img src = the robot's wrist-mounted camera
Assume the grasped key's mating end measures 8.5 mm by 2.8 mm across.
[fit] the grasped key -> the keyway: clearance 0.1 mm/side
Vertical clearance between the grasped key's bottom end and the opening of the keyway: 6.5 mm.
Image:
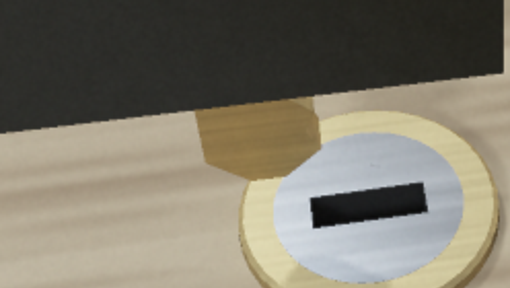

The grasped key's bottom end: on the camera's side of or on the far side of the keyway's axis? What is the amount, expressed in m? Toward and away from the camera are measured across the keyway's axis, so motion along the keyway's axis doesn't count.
0.0000 m
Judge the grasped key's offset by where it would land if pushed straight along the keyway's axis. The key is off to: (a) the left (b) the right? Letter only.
a
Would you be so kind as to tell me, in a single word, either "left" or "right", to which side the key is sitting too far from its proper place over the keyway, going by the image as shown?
left
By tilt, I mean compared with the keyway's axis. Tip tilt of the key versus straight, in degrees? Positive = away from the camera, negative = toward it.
+6°
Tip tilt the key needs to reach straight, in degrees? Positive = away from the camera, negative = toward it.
-6°
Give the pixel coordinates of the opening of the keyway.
[368, 205]
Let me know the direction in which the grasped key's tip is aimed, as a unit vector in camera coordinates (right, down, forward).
[-0.02, 0.66, 0.75]
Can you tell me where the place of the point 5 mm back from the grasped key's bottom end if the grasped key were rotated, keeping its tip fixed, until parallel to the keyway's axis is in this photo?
[261, 118]
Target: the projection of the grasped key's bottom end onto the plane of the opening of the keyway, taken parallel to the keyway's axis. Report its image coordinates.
[275, 218]
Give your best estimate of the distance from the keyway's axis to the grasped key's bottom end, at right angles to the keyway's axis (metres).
0.0070
